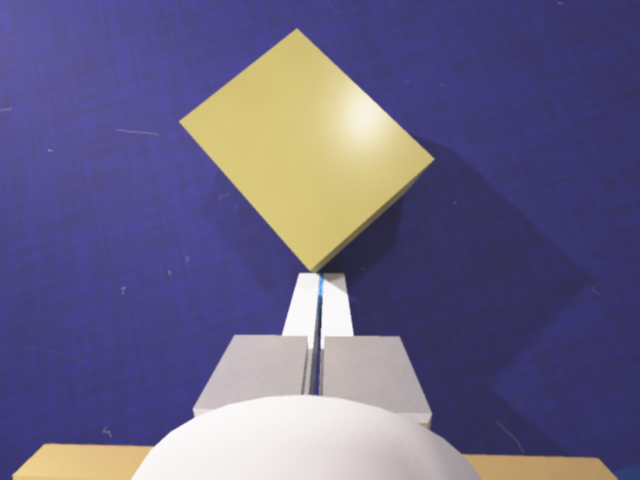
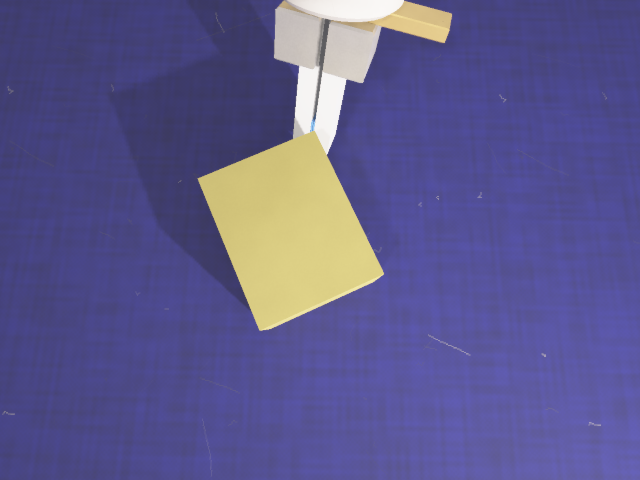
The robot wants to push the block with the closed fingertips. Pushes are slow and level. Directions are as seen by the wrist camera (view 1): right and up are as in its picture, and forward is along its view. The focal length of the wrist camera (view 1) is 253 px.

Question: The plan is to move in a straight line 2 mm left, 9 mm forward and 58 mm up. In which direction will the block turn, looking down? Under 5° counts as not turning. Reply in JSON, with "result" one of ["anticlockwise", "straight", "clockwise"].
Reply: {"result": "straight"}

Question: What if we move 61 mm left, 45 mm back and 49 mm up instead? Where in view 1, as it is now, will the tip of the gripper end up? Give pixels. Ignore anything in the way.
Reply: [120, 161]
